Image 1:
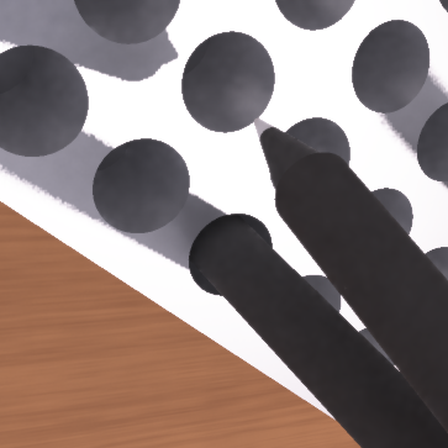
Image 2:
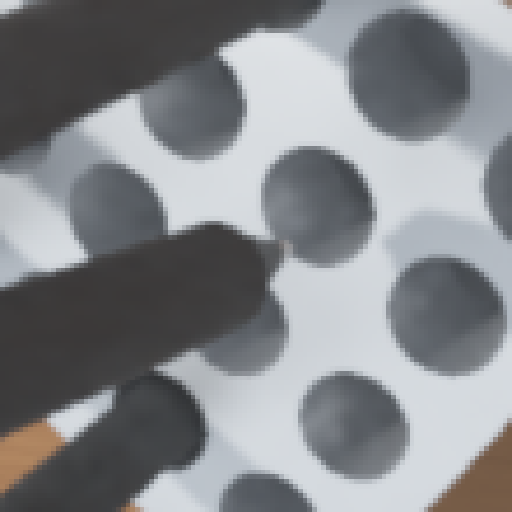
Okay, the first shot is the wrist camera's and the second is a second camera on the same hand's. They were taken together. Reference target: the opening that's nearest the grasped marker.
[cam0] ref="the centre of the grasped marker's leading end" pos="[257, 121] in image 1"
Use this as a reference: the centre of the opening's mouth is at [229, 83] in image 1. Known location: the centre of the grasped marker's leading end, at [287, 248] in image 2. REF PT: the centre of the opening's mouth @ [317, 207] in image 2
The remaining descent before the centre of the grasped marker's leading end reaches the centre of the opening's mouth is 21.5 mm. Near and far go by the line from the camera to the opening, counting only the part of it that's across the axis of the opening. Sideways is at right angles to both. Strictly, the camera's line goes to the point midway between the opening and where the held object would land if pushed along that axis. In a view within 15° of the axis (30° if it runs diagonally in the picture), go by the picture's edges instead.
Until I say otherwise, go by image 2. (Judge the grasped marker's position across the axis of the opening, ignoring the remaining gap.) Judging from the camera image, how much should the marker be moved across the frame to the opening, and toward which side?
3.8 mm toward the left
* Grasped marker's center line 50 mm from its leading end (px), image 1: [375, 266]
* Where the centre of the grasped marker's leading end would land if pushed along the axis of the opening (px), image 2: [337, 206]
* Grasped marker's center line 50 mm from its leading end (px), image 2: [129, 311]
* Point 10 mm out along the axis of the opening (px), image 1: [249, 100]
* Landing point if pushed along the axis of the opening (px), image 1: [212, 84]
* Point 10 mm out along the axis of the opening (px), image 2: [294, 225]
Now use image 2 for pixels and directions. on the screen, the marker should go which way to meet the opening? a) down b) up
a
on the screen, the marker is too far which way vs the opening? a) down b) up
b
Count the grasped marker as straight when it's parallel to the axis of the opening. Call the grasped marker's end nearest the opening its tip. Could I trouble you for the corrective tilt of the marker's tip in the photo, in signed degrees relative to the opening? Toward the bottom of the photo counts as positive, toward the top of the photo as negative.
-9°
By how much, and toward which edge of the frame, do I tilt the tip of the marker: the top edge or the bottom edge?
9° toward the top edge
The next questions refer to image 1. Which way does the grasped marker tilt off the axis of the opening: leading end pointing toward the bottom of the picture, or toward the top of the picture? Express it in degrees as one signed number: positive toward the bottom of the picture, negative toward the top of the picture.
-8
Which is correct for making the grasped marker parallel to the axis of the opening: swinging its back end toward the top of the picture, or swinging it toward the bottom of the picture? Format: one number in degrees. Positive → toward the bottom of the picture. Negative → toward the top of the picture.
-8
